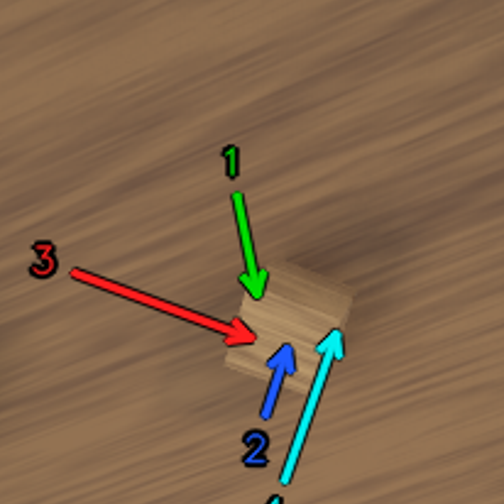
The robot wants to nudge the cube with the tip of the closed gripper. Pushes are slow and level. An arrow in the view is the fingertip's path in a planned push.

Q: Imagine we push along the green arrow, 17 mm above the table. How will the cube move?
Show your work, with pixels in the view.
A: The push goes from [237, 195] to [257, 294].
In the view, it goes mostly down.
The center of mass is at [293, 325]. Projected to the push's height, it's at [286, 334].
The push's line passes left of the center of mass.
Pushing down, left of the center of mass, turns it counterclockwise.
Answer: It slides, and turns counterclockwise by about 10° (seen from above).
